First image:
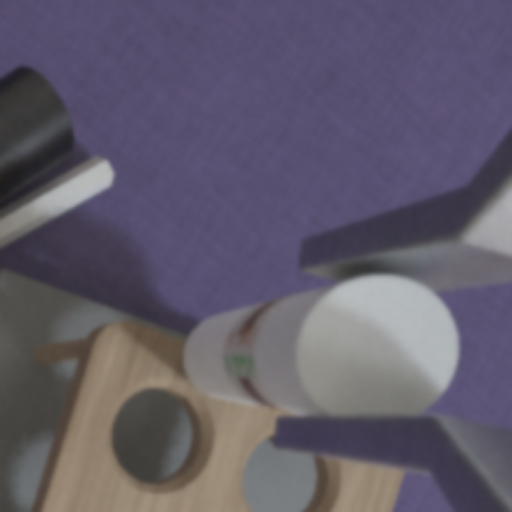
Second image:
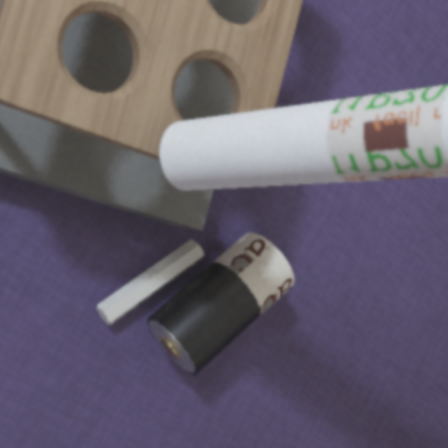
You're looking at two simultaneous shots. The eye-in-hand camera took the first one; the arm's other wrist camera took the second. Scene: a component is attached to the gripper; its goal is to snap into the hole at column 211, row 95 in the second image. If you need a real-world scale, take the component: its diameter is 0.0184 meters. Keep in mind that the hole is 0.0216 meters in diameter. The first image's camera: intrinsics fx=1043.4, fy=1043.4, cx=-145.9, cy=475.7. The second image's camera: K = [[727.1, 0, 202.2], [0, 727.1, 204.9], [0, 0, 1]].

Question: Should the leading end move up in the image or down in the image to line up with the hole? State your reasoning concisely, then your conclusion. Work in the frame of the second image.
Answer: Leading end at (181, 156), hole at (211, 95)
Gap along the axis ≈ 4.9 mm
Pushed straight in, it lands at (173, 156)
Its miss has a component of 54.9 px down in the image
Scale that way ≈ 3.62 px/mm
Offset = 54.9 / 3.62 = 15.2 mm
=> Up
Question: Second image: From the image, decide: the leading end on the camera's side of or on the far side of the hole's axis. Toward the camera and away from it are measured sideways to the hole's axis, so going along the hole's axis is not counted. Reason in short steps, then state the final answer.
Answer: The second image: leading end at (181, 156), hole at (211, 95)
The first image: leading end at (226, 356), hole at (161, 436)
Let g be the gap along the axis, d the offset away from the second image's camera, and s the offset downward in the second image
s ≈ 15.1 mm
In the second image it looks -11.4 mm out along the axis: 0.5 g + 0.86 d - 0.06 s = -11.4
In the first image it looks 12.3 mm out along the axis: 0.46 g - 0.87 d - 0.19 s = 12.3
Solving: g = 4.7 mm, d = -14.9 mm
=> Camera's side
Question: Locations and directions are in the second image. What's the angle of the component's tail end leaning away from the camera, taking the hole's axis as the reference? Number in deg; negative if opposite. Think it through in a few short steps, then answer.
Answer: If it were straight, the component would be seen about 27° from end-on
It's seen about 48° from end-on
Its tail end leans 48 - 27 = 21° away from the camera, so its leading end points towards the camera
=> +21
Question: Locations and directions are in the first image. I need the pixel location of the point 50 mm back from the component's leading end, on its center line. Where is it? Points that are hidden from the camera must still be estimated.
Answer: (280, 354)
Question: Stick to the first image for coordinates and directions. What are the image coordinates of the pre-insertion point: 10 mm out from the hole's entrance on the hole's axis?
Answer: (183, 437)
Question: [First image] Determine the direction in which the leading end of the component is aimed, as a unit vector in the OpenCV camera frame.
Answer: [0.17, -0.11, 0.98]
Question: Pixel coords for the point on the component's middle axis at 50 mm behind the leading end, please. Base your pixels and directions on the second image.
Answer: (346, 140)
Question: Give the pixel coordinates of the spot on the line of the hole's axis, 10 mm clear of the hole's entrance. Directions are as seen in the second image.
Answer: (230, 91)
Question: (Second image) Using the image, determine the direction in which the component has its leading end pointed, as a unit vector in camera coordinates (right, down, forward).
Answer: [-0.76, 0.03, 0.65]
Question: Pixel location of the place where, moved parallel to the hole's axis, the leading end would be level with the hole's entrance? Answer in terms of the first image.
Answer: (214, 357)
